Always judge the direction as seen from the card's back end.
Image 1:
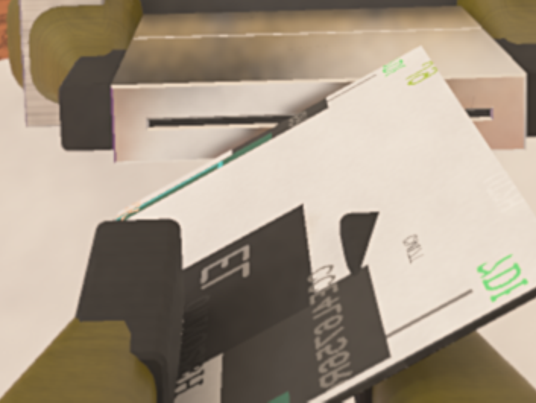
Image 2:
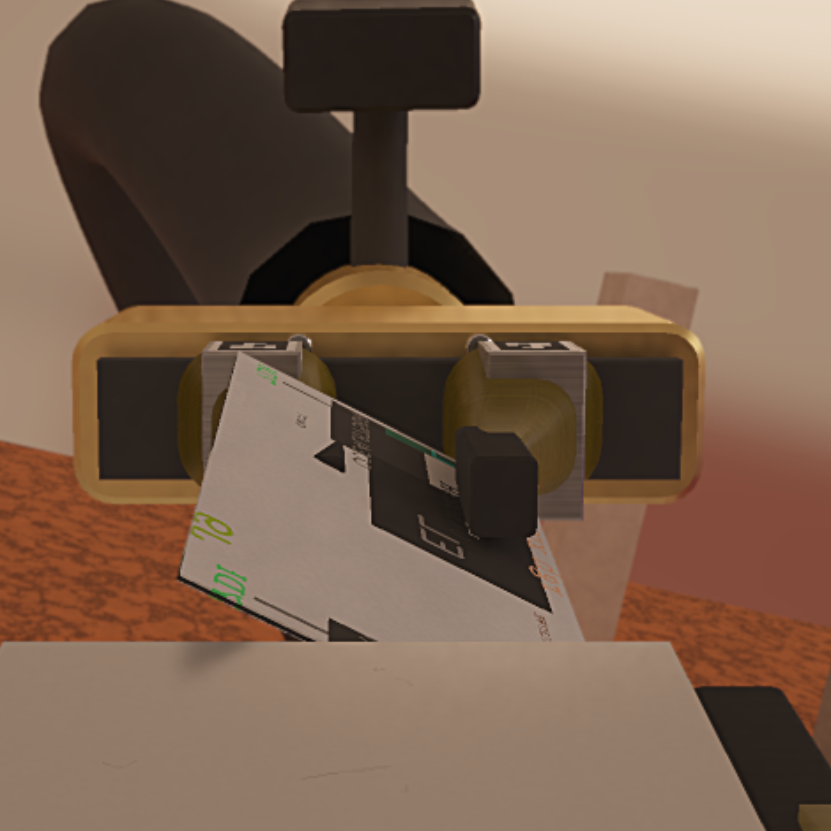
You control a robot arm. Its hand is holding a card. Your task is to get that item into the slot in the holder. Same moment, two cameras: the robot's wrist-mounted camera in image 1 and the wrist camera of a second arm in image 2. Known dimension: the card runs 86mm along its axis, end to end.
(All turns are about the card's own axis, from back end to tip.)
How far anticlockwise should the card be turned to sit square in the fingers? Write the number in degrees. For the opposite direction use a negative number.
-28
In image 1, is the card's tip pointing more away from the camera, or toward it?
Away
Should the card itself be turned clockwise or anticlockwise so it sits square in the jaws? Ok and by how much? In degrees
Clockwise, 28°
